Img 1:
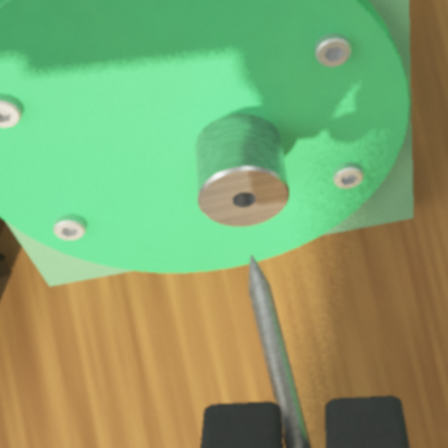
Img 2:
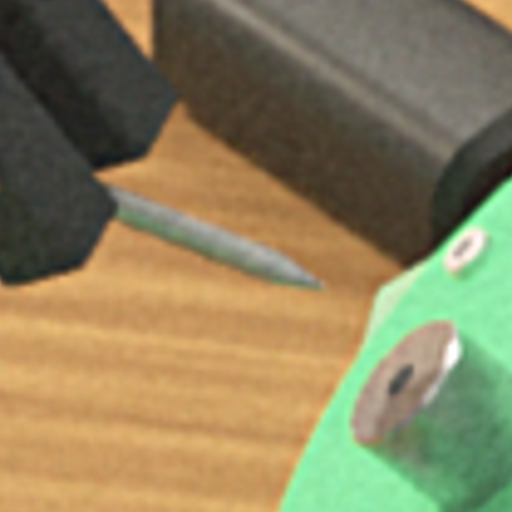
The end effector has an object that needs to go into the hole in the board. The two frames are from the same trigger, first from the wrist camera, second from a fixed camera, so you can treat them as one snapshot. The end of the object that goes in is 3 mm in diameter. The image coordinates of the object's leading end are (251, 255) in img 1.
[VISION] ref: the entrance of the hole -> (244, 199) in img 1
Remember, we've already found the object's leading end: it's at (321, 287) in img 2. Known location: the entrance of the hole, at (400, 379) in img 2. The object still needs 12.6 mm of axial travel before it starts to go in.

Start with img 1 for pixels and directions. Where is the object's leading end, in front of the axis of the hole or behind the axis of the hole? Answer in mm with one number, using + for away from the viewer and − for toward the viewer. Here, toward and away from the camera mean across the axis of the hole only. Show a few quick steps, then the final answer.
Img 1: tip at (251, 255), hole at (244, 199)
Img 2: tip at (321, 287), hole at (400, 379)
Let g be the gap along the axis, d the offset away from img 1's camera, and s the offset to the right in img 1
s ≈ 0.2 mm
In img 1 it looks 7.5 mm out along the axis: 0.77 g + 0.64 d = 7.5
In img 2 it looks -2.0 mm across the axis (down is positive): 0.64 d + 0.77 s = -2.0
Solving: g = 12.5 mm, d = -3.4 mm
Answer: -3.4

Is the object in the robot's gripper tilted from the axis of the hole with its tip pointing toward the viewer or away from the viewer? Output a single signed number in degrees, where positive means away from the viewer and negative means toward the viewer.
-16

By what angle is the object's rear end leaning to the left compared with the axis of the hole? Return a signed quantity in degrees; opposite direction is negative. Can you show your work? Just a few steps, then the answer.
Tip at (251, 255)
20 mm back along its center line: (289, 410)
If it were straight, that would be at (266, 400)
The difference has a component of 22.5 px to the right
At about 8.57 px/mm, that's 22.5 / 8.57 = 2.6 mm
Its rear end leans asin(2.6 / 20) = 7° that way, so its tip points to the left
Answer: -7
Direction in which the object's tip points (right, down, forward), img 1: [-0.26, -0.83, 0.49]
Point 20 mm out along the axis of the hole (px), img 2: (235, 248)
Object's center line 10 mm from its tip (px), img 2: (217, 245)
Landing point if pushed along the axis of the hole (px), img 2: (424, 369)
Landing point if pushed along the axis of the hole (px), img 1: (243, 184)

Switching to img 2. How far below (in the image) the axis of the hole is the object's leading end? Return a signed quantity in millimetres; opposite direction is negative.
-2.0

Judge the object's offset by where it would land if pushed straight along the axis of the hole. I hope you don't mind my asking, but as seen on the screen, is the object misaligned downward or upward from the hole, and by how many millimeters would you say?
Upward, 2.0 mm

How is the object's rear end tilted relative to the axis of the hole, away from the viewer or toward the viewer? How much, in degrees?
8° away

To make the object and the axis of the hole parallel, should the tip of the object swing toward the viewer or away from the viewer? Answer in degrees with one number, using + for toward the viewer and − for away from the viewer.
-8
